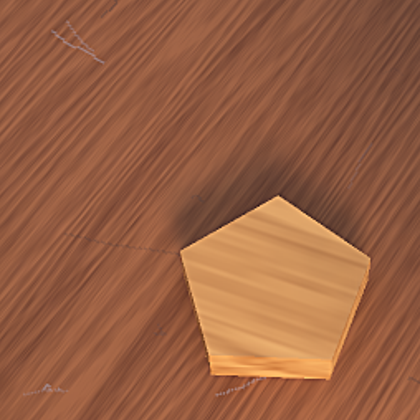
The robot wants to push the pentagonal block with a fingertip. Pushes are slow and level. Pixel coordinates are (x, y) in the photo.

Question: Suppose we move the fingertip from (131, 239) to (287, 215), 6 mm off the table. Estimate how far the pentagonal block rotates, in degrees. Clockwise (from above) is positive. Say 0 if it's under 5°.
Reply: 55
